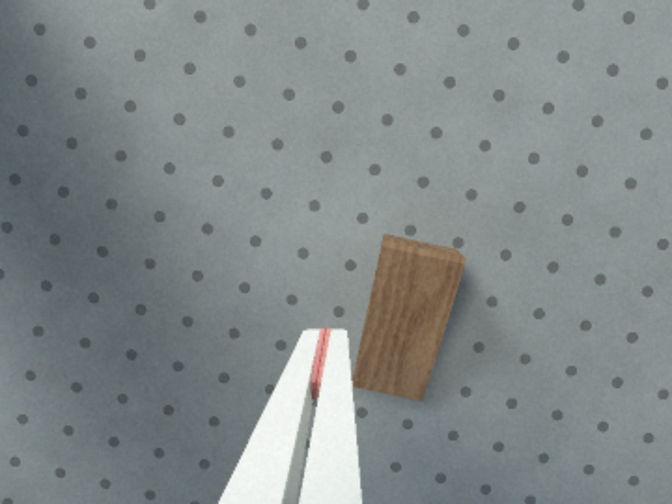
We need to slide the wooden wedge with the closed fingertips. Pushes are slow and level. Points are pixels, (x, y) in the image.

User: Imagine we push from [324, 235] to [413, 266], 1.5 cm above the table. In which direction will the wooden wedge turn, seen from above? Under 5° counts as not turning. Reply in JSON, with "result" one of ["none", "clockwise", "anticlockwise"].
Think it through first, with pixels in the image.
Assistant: In the image, it goes mostly right.
The center of mass is at [408, 302]. Projected to the push's height, it's at [409, 306].
The push's line passes above the center of mass.
Pushing right, above the center of mass, turns it clockwise.
Answer: {"result": "clockwise"}
